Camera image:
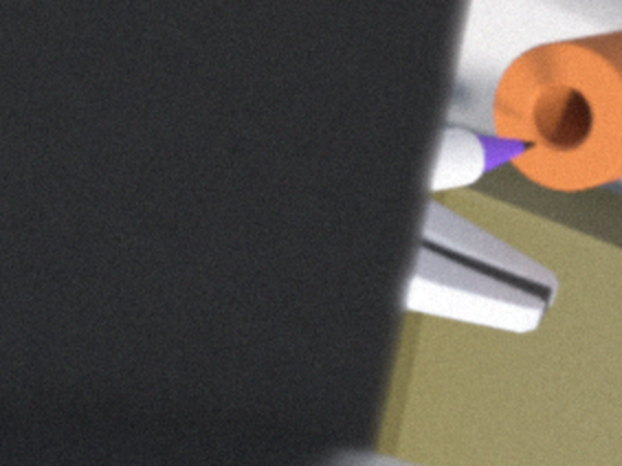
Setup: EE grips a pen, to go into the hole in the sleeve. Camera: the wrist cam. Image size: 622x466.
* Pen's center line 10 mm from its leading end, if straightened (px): (493, 153)
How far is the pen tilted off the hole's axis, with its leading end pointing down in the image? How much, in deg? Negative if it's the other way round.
2
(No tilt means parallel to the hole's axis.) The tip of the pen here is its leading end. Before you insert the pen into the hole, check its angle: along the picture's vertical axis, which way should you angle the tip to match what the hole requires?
Up
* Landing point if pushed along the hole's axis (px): (559, 138)
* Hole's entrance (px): (558, 116)
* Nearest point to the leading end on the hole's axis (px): (533, 121)
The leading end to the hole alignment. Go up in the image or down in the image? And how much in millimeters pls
3 mm up
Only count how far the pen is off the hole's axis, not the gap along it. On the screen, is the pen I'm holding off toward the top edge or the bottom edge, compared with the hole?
bottom
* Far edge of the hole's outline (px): (531, 122)
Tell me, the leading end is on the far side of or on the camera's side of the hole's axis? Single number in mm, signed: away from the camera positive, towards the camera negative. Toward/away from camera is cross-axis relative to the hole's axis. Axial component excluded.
1
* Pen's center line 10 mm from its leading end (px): (492, 150)
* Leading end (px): (534, 144)
